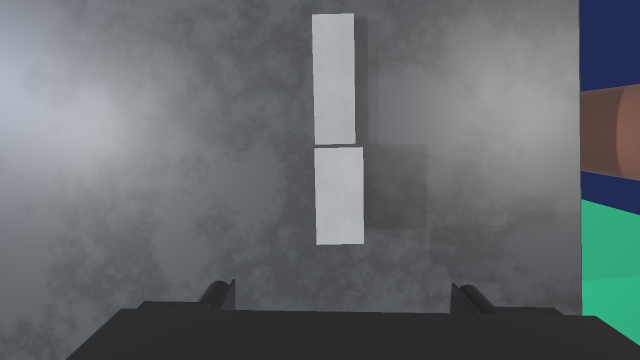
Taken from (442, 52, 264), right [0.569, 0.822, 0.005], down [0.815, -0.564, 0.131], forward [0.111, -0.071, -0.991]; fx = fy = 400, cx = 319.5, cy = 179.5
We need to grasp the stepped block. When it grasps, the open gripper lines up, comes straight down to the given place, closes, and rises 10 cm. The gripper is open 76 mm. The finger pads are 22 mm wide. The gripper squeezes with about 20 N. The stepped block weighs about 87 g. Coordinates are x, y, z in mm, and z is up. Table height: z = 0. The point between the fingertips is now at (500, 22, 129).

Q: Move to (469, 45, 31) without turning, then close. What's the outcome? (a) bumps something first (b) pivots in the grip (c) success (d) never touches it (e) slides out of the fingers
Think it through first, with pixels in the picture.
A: Open fingertips: (269, 171) and (399, 173)
Their height above the table: 31 mm
Way in: clear.
The fingers overlap it by 25 mm from their tips.
Width at the pads: 25 mm
Once gripped, the pads press on it head-on.
Weight: about 87 g
Center of mass: (336, 161), 6 mm horizontally from the middle of where it's gripped
The pads can hold that.
Answer: c
